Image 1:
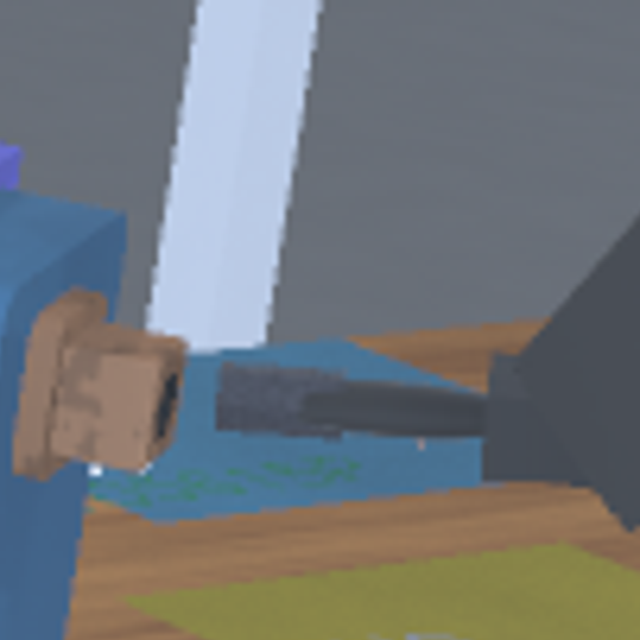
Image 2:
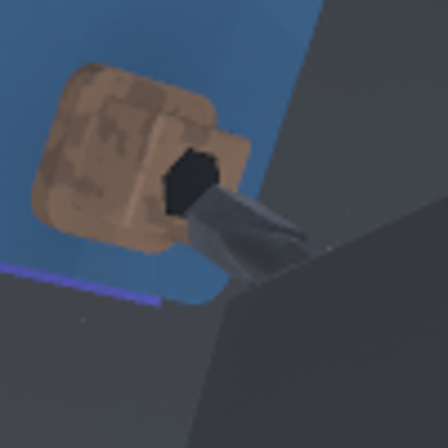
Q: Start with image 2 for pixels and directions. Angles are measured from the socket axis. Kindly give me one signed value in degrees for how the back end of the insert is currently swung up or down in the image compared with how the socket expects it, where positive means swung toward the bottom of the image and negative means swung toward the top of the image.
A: +6.4°
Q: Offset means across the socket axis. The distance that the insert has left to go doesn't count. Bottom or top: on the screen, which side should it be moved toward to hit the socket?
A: top
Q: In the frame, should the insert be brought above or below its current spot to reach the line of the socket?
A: Above
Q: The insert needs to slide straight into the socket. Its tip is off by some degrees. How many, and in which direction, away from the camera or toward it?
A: 9.8 degrees, away from the camera.
